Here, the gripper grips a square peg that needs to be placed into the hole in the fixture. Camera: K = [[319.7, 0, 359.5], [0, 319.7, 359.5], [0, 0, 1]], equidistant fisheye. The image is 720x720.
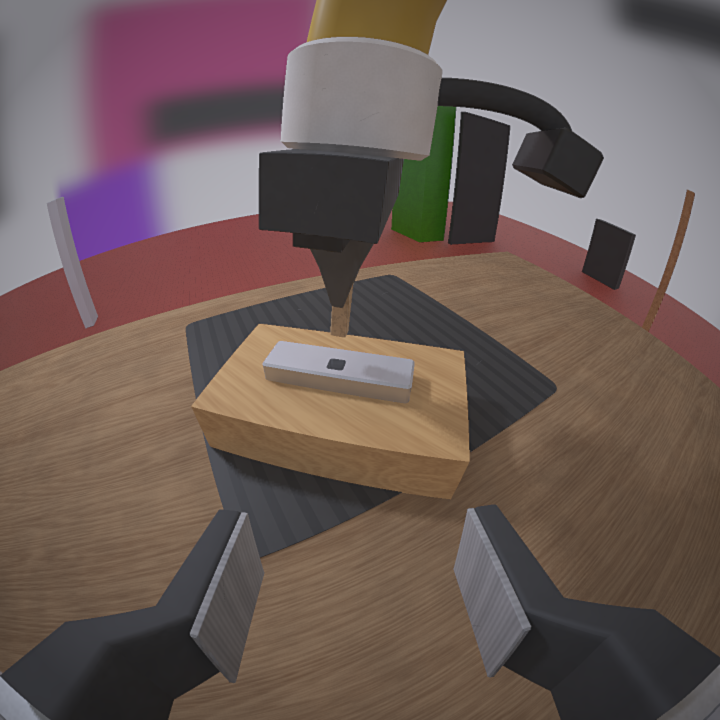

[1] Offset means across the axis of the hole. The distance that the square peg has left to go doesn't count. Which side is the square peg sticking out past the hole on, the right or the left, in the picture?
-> right
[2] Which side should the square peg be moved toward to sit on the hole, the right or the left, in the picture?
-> left
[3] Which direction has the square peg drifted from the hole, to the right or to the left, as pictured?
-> It has drifted to the right.
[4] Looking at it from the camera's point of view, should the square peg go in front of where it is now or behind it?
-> front
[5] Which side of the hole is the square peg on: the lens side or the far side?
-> the far side
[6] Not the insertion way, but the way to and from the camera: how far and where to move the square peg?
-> 4.5 mm closer to the camera
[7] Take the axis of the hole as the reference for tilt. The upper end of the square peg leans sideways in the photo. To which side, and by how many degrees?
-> Right, 5°
